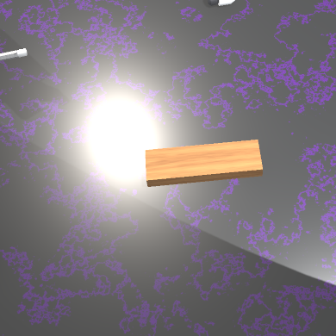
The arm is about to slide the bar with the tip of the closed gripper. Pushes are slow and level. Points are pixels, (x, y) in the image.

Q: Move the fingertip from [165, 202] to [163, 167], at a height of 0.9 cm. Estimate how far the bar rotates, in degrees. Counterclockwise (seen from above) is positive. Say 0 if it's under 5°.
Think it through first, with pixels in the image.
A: In the image, it goes mostly up.
The center of mass is at [203, 162].
The push's line passes left of the center of mass.
Pushing up, left of the center of mass, turns it clockwise.
Answer: -18
